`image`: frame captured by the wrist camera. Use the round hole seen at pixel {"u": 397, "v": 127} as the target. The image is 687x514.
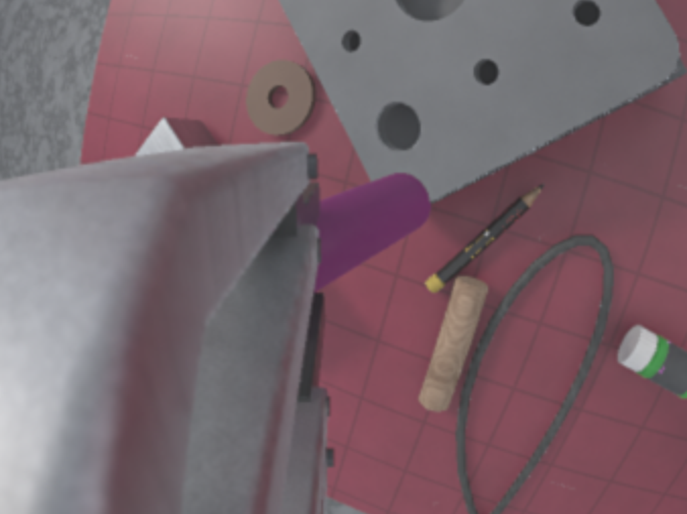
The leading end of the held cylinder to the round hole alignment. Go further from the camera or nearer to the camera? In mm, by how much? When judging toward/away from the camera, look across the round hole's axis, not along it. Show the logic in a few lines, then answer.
Tip at (405, 201), round hole at (397, 127)
Gap along the axis ≈ 49.6 mm
Pushed straight in, it lands at (453, 182)
Its miss has a component of 41.7 px nearer to the camera
Scale that way ≈ 1.79 px/mm
Offset = 41.7 / 1.79 = 23.3 mm
Final answer: 23.3 mm further

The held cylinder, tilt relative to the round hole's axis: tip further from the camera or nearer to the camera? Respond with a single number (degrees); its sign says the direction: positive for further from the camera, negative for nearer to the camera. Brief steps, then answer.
If it were straight, the held cylinder would be seen about 31° from end-on
It's seen about 32° from end-on
Its tail end leans 32 - 31 = 1° further from the camera, so its tip points nearer to the camera
Final answer: -1

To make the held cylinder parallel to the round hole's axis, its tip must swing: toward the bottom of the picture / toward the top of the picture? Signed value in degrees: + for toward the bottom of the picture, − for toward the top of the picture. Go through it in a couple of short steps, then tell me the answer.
Tip at (405, 201)
50 mm back along its center line: (328, 238)
If it were straight, that would be at (328, 231)
The difference has a component of 7.1 px toward the bottom of the picture
At about 3.21 px/mm, that's 7.1 / 3.21 = 2.2 mm
Its tail end leans asin(2.2 / 50) = 3° that way, so its tip points toward the top of the picture
Final answer: 3
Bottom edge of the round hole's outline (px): (403, 151)
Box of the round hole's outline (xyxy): [377, 103, 419, 151]
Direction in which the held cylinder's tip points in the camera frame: [0.54, -0.29, 0.79]
